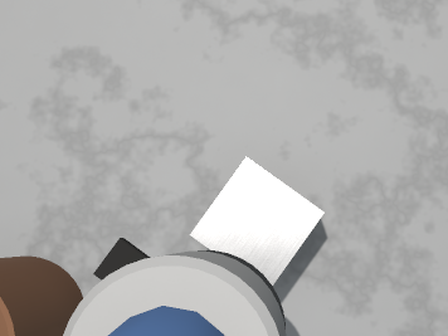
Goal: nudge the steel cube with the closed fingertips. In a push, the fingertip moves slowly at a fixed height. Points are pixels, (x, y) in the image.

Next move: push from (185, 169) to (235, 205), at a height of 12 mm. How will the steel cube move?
It slides along with almost no turn.
